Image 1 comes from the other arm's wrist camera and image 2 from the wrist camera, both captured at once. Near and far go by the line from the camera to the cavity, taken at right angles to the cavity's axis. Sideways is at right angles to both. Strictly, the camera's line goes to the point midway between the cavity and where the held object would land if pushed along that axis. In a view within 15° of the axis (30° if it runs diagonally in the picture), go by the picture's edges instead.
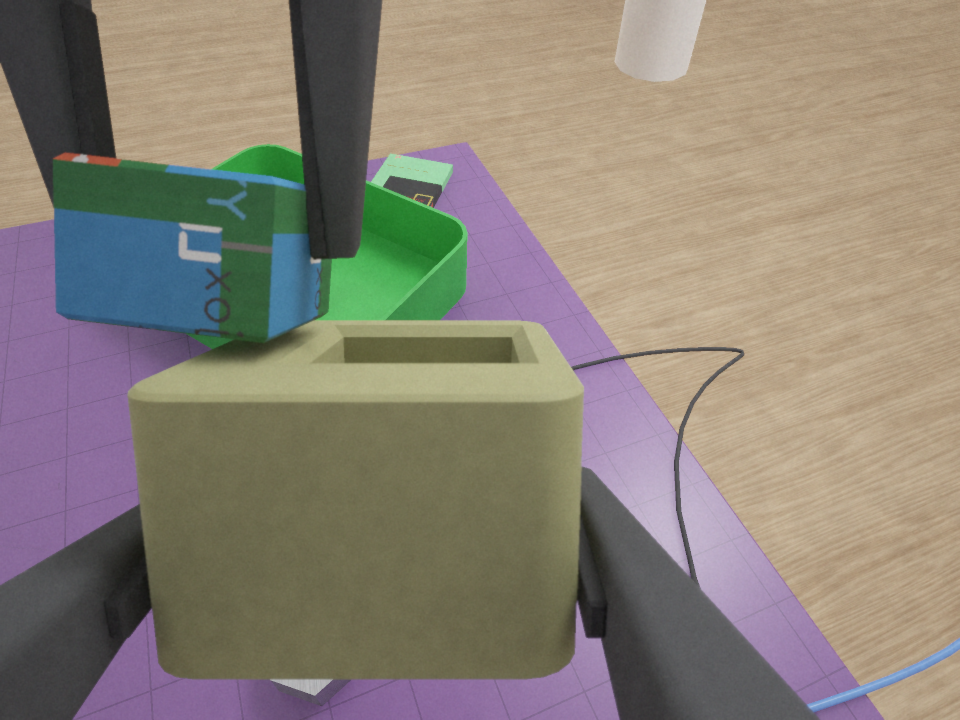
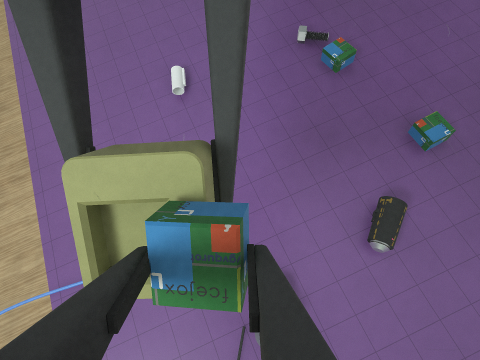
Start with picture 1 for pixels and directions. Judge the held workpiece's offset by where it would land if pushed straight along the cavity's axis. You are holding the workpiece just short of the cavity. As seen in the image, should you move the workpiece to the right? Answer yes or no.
Yes
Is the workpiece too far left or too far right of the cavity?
left
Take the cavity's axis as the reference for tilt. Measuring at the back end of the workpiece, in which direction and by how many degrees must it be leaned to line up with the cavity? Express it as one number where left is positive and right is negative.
+6°
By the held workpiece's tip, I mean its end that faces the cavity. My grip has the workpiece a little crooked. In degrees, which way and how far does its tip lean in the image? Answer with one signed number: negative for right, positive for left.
6°
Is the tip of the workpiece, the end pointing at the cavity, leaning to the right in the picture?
No
